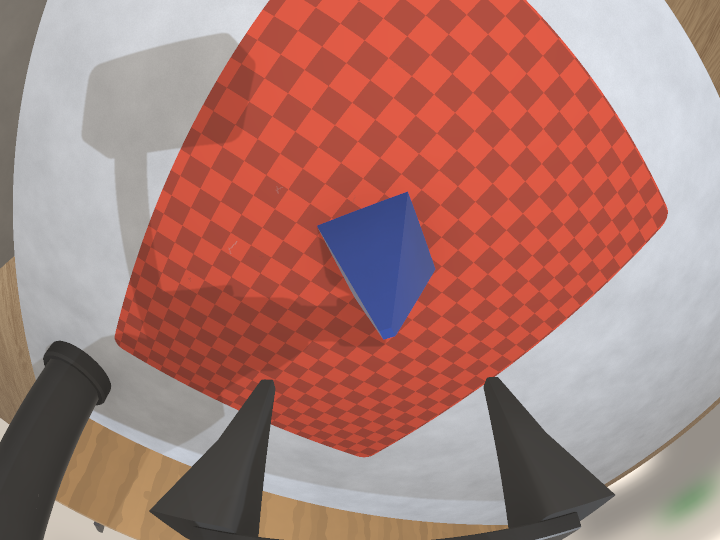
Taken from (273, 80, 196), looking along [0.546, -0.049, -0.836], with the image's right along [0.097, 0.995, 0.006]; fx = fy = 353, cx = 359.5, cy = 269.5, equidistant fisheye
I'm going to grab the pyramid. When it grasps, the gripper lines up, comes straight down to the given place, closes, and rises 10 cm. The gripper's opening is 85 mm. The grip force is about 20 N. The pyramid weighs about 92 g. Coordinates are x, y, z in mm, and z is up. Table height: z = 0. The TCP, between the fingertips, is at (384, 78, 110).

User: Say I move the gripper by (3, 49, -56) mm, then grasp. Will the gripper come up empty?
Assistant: Yes
